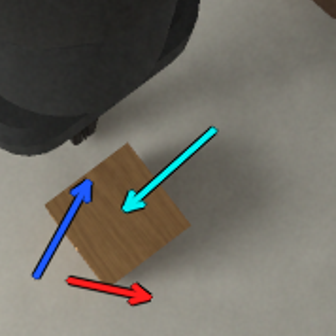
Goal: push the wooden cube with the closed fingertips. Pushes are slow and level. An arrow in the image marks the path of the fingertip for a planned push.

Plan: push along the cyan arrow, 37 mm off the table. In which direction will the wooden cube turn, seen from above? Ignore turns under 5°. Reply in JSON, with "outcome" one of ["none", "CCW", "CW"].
{"outcome": "none"}
